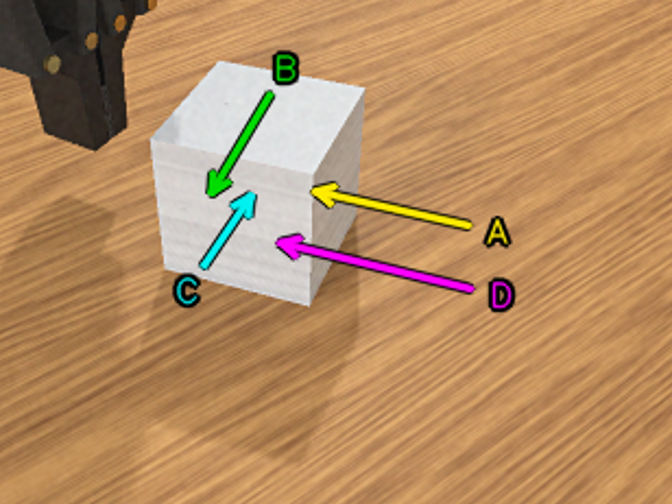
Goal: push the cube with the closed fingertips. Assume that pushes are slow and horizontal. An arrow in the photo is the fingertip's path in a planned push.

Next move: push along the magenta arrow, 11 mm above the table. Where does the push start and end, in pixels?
From (470, 288) to (280, 242)

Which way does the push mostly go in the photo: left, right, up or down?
left

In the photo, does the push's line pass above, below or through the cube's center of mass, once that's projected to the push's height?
Below it

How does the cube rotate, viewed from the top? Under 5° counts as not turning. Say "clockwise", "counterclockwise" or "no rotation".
clockwise
